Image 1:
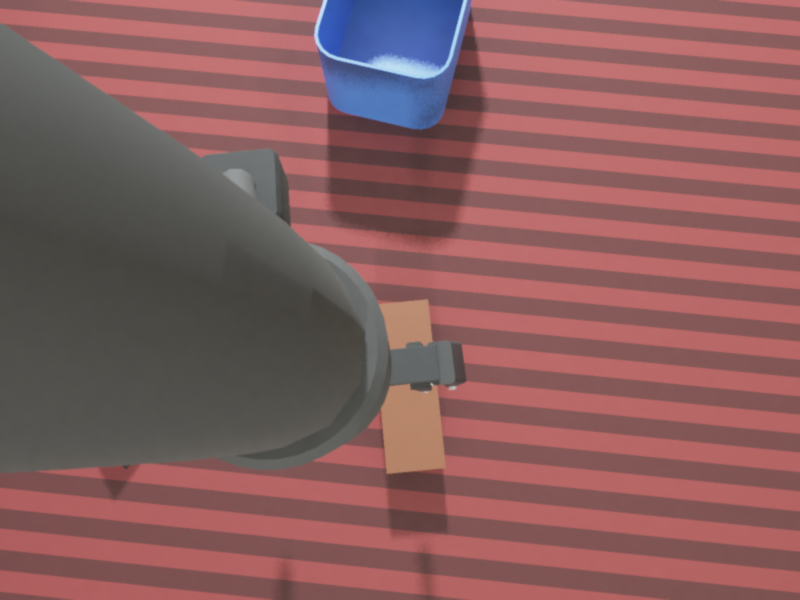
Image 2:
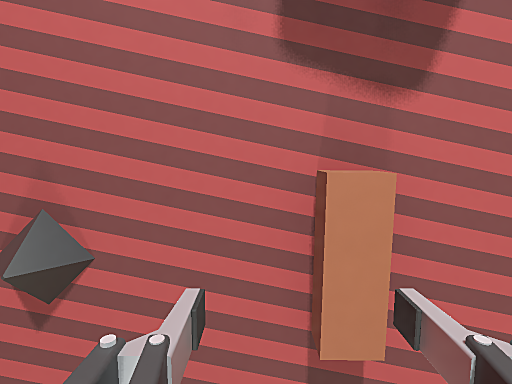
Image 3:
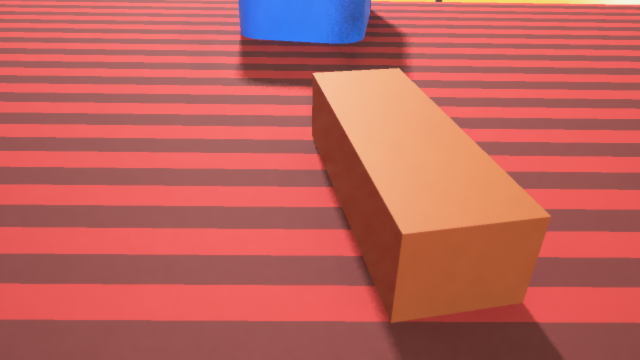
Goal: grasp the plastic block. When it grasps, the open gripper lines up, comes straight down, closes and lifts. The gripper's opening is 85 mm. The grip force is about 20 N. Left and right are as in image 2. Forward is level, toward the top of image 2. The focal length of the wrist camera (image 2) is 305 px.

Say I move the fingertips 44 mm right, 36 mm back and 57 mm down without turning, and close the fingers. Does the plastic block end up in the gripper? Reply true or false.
true
